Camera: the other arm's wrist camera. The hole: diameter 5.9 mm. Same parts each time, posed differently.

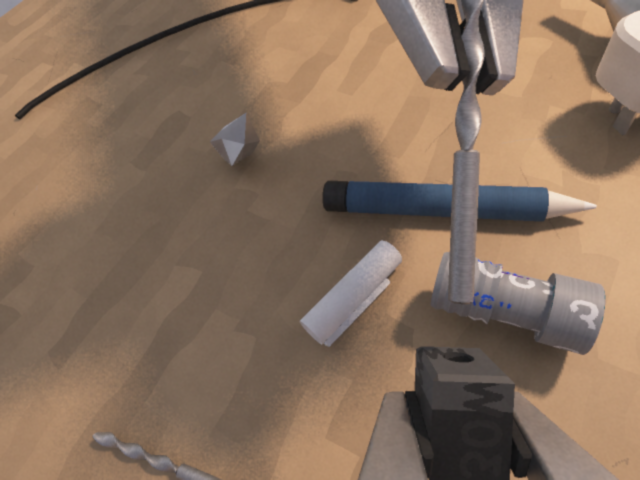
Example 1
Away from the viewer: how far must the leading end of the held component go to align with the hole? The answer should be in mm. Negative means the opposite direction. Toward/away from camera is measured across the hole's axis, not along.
0.0
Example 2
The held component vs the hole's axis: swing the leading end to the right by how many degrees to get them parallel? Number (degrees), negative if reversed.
0
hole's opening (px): [458, 357]
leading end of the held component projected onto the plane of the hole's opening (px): [458, 357]

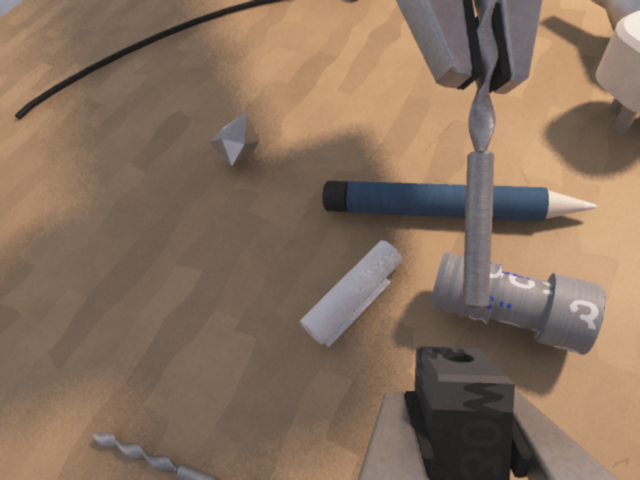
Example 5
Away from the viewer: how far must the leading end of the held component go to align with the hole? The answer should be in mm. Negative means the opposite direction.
0.0
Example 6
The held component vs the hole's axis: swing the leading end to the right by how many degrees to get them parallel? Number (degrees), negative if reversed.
-1
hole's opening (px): [458, 357]
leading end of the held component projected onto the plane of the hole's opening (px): [473, 359]

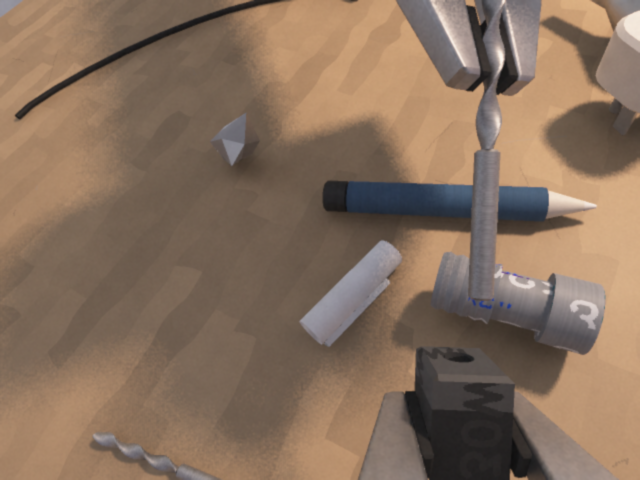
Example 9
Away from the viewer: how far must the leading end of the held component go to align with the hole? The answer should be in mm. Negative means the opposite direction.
-3.0
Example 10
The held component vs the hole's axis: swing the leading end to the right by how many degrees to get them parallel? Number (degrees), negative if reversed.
0
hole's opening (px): [458, 357]
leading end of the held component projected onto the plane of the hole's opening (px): [477, 354]

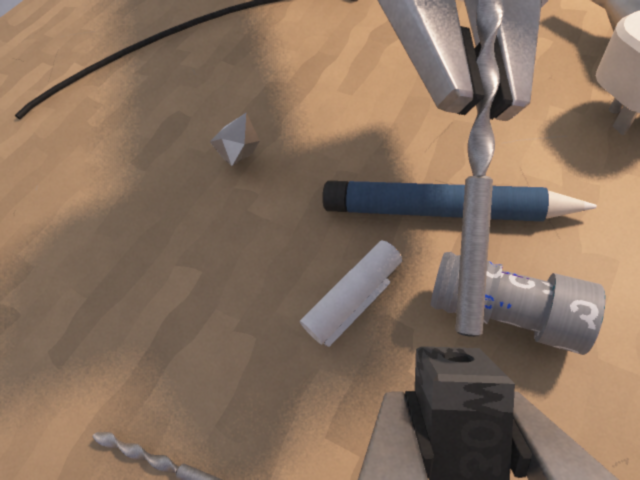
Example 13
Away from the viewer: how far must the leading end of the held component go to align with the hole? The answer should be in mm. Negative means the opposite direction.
3.8
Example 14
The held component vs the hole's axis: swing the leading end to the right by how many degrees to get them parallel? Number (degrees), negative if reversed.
1
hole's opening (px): [458, 357]
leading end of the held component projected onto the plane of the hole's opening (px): [467, 364]

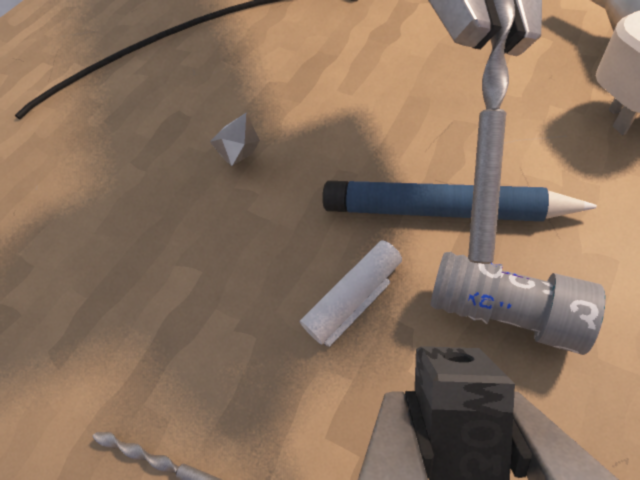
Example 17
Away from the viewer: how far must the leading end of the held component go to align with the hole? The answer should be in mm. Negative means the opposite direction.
-2.9
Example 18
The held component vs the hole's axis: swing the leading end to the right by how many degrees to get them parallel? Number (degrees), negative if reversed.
2
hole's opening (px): [458, 357]
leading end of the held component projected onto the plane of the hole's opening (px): [476, 354]

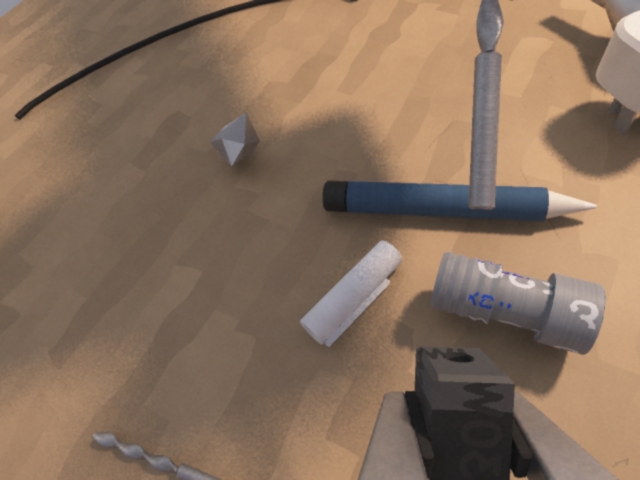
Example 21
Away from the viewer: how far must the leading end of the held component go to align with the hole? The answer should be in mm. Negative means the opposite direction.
-1.9
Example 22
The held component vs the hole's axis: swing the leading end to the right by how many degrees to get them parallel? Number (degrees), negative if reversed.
0
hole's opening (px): [458, 357]
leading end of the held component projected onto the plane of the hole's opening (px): [474, 356]

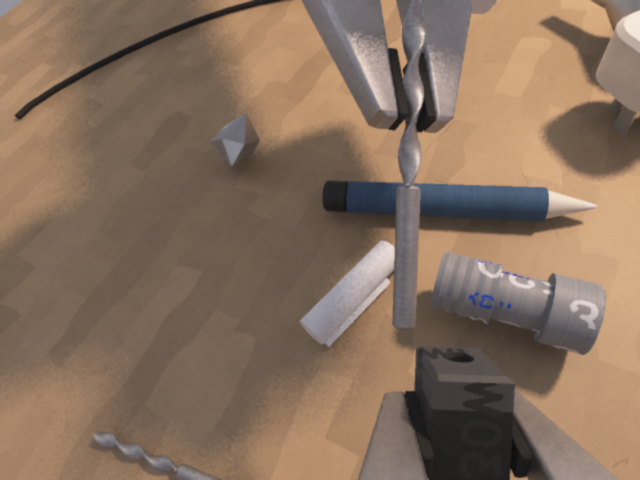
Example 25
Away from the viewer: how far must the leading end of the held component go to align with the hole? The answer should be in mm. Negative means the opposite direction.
-2.6
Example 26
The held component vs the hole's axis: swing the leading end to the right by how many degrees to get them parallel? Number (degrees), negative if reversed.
0
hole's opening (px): [458, 357]
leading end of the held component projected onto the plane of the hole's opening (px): [403, 347]

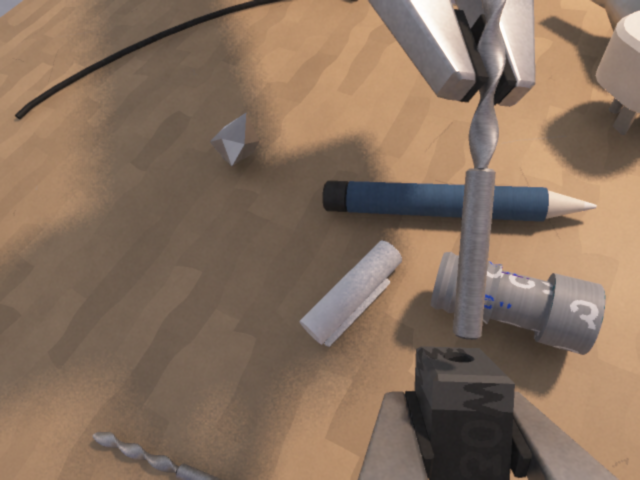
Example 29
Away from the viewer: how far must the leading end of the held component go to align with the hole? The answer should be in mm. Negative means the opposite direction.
8.2
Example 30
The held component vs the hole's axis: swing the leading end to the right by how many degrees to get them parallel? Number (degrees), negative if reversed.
2
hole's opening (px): [458, 357]
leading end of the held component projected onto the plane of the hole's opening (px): [465, 373]
